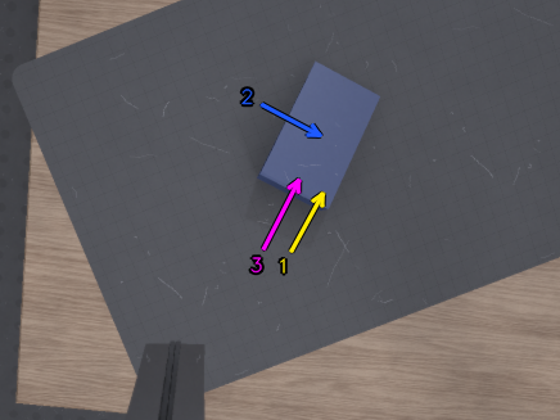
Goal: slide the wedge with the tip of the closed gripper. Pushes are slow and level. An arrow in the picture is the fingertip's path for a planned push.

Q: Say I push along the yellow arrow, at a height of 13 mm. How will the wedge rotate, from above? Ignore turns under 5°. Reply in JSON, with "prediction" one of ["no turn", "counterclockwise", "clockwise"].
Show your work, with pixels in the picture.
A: The push goes from (291, 250) to (322, 194).
In the picture, it goes mostly up.
The center of mass is at (312, 150).
The push's line passes right of the center of mass.
Pushing up, right of the center of mass, turns it counterclockwise.
Answer: {"prediction": "counterclockwise"}
